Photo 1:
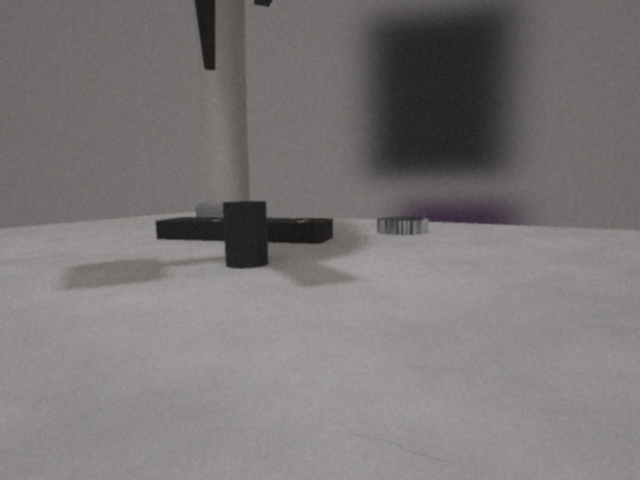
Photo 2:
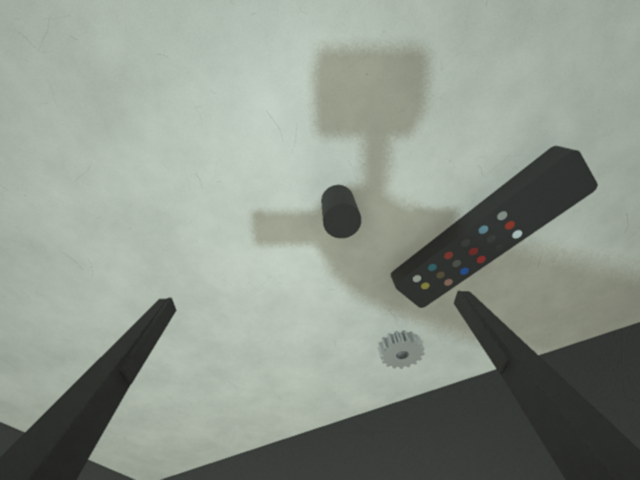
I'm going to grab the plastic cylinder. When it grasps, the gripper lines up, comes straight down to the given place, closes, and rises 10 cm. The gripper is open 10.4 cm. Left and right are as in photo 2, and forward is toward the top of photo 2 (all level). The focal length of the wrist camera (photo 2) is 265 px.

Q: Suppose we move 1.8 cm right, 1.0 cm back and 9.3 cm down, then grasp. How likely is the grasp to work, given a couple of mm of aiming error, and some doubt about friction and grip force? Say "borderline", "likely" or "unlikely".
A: likely

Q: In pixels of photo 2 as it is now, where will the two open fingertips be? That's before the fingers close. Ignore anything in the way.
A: (265, 218) and (415, 215)

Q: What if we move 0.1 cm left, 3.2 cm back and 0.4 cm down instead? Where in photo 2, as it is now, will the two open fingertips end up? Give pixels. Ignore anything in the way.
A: (197, 351) and (431, 345)

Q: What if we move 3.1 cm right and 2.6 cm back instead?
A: (267, 348) and (512, 341)

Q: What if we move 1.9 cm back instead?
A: (187, 338) and (443, 331)

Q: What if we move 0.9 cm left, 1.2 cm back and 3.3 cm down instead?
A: (192, 274) and (400, 270)
